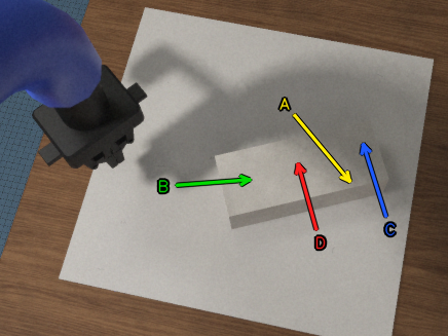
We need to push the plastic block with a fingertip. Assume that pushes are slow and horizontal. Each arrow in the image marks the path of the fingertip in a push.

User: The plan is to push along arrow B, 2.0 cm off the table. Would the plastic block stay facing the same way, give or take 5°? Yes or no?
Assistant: Yes
